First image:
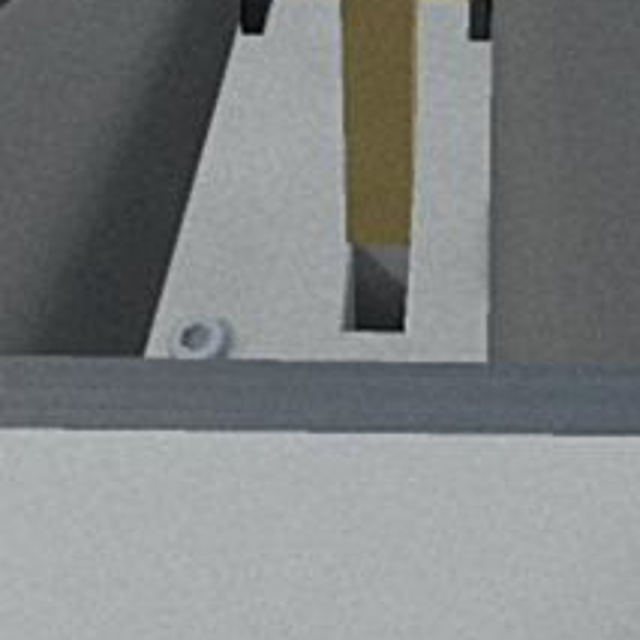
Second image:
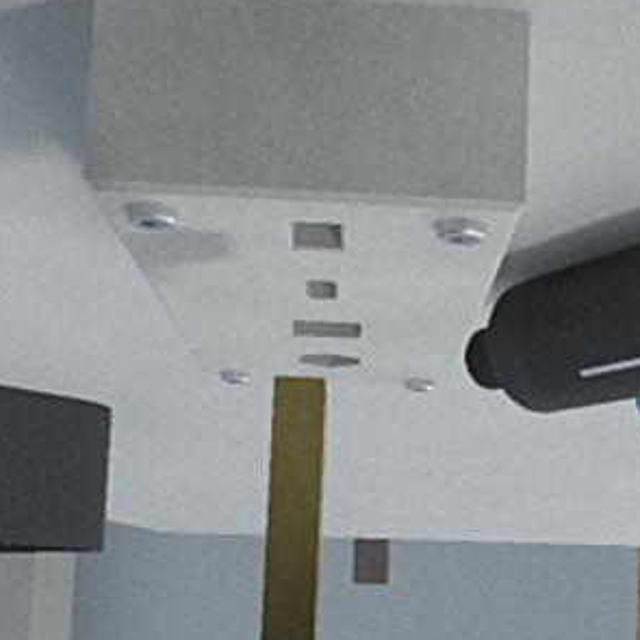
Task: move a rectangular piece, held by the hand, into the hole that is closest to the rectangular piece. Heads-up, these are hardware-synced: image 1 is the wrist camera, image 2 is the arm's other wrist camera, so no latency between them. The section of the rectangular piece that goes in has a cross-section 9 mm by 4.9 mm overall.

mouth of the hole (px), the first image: (378, 281)
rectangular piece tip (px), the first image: (382, 196)
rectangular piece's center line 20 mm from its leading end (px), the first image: (381, 31)
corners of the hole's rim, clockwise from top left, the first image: (353, 234), (411, 235), (405, 330), (343, 329)
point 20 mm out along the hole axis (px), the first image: (378, 130)
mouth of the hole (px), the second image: (315, 237)
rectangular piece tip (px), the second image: (302, 386)
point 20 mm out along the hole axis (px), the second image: (307, 429)
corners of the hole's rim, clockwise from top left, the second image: (287, 222), (340, 224), (341, 251), (292, 249)
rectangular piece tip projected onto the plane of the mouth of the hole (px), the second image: (309, 227)
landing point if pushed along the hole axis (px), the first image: (382, 316)
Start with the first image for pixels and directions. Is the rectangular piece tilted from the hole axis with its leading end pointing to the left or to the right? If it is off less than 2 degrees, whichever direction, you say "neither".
neither
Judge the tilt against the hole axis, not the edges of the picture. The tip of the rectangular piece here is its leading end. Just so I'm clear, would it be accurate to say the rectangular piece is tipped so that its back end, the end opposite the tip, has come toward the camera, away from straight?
Yes
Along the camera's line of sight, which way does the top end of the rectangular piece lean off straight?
Toward the camera
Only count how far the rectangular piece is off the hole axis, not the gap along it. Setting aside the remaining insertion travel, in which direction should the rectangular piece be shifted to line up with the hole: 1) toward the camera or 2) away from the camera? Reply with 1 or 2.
2
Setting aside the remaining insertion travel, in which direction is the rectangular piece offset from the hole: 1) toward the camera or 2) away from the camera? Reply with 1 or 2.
1
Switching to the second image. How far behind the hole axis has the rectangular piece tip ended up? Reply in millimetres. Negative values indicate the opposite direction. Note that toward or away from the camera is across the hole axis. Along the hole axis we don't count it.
-3
